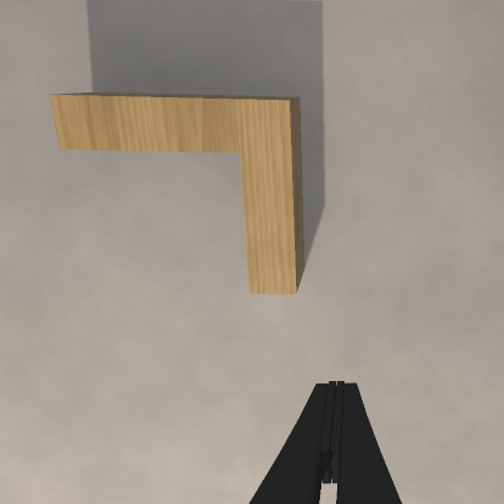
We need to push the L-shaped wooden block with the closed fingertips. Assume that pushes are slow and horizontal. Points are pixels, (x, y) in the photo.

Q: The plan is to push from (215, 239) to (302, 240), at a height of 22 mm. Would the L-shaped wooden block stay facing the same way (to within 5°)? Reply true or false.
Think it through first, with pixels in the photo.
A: In the photo, it goes mostly right.
The center of mass is at (224, 161).
The push's line passes below the center of mass.
Pushing right, below the center of mass, turns it counterclockwise.
Answer: false
